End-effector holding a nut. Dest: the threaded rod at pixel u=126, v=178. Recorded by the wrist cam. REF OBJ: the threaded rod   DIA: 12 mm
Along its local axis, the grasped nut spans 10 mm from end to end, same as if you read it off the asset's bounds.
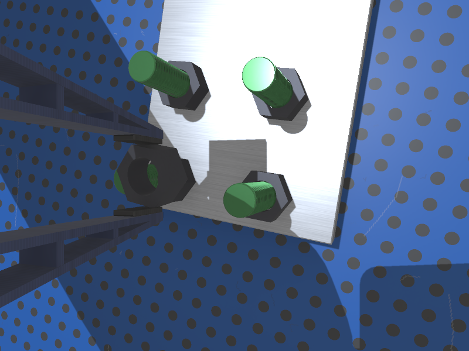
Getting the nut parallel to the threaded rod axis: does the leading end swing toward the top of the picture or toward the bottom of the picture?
Down
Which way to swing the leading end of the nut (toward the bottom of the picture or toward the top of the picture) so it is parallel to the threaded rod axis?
Down
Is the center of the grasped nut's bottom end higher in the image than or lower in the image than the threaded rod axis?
Higher
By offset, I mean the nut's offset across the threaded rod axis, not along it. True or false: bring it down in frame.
True
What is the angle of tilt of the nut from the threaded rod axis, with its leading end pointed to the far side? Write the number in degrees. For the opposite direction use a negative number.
-6
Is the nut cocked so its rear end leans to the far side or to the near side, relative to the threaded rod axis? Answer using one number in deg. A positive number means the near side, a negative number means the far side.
-6
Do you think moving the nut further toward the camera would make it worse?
Yes
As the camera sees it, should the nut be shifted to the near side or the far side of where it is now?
the far side
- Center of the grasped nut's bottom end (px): (161, 172)
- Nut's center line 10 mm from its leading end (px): (143, 176)
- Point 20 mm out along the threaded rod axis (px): (87, 179)
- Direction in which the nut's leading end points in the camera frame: [0.43, -0.13, 0.89]
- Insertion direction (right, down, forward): [0.33, 0.00, 0.94]
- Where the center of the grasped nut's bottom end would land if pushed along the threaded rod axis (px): (164, 172)
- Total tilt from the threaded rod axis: 10 degrees
